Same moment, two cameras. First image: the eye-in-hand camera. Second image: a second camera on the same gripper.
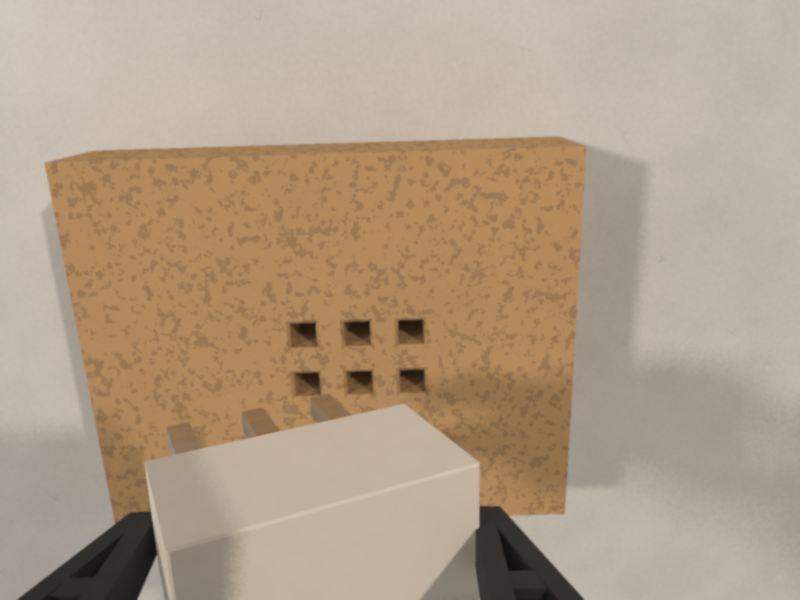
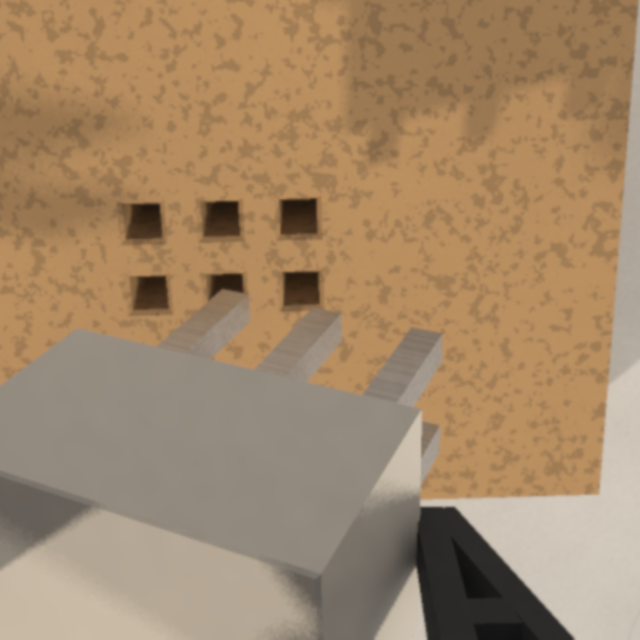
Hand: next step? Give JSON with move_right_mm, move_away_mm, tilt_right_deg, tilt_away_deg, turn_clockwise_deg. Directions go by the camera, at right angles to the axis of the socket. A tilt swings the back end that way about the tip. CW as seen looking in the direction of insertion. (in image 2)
{"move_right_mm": -15.5, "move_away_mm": 2.1, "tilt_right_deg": 25, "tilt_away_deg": -8, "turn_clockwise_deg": -1}
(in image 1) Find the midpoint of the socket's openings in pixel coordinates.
(358, 359)
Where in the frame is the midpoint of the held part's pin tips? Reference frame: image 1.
(255, 451)
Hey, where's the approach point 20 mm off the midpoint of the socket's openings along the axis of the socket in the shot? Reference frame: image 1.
(353, 400)
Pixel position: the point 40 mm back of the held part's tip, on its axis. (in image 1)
(339, 589)
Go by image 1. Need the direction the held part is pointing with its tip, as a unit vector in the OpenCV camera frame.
[-0.44, -0.21, 0.88]
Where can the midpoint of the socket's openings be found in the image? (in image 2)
(222, 256)
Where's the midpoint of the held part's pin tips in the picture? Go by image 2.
(328, 368)
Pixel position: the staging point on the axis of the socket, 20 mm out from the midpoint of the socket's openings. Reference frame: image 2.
(210, 310)
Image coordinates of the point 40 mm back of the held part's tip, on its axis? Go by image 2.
(130, 610)
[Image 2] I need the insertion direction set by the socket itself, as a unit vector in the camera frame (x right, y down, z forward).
[-0.01, -0.32, 0.95]
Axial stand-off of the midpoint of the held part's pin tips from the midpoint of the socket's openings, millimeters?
37.6 mm
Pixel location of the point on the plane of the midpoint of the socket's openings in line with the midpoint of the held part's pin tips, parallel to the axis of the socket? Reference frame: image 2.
(323, 253)
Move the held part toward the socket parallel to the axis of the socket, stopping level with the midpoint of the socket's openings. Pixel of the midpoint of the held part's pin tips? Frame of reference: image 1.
(289, 362)
